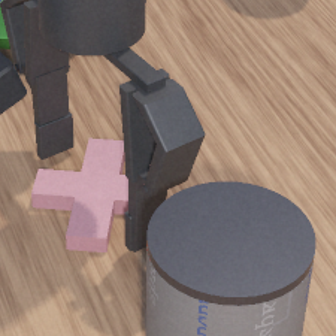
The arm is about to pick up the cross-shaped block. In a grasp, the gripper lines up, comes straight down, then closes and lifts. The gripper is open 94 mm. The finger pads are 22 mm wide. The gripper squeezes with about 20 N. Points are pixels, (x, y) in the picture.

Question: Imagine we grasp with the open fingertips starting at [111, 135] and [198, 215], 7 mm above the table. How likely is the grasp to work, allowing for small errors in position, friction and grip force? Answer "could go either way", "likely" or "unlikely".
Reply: unlikely
